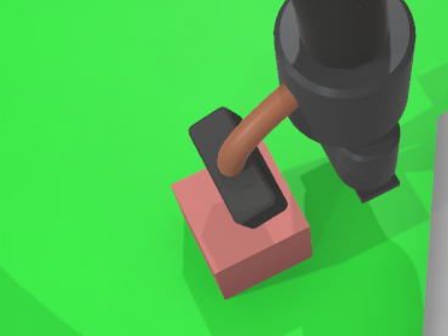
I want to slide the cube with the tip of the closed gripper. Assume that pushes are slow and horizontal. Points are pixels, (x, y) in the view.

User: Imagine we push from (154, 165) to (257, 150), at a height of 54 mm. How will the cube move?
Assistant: It slides, and turns clockwise by about 10° (seen from above).
